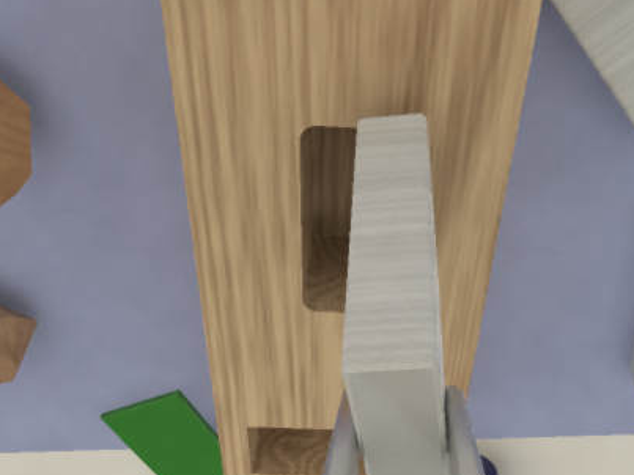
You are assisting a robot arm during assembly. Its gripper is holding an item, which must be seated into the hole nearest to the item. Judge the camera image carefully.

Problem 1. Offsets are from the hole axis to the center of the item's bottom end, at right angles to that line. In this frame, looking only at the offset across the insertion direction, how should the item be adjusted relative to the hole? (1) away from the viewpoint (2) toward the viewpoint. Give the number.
1
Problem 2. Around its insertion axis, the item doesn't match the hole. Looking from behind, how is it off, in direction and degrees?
Counter-clockwise by 9°
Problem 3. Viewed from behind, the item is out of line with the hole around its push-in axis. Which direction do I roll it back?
Clockwise
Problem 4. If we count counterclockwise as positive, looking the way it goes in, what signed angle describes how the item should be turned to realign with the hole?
-9°
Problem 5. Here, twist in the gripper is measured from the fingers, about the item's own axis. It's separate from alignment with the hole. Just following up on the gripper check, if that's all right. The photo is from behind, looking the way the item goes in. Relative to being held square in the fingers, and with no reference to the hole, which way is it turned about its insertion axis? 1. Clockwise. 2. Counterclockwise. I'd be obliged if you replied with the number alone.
2
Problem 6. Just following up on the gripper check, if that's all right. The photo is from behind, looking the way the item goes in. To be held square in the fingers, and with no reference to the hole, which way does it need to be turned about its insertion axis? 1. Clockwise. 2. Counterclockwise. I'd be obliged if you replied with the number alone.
1
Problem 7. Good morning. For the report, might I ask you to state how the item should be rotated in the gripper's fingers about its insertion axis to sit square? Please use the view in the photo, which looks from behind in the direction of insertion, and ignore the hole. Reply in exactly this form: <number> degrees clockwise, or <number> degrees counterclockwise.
5 degrees clockwise
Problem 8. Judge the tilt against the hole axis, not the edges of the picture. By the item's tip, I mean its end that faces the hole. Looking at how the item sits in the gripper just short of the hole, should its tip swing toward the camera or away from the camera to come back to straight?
Its tip should swing 7° away from the camera.
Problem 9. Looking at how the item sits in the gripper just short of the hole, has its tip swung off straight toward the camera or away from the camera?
Its tip has swung 7° toward the camera.
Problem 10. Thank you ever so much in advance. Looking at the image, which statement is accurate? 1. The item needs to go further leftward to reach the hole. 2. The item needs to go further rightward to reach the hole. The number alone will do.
1
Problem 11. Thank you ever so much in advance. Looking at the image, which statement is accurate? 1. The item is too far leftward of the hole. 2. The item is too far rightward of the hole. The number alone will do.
2
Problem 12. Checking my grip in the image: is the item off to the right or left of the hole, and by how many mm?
Right, 12.4 mm
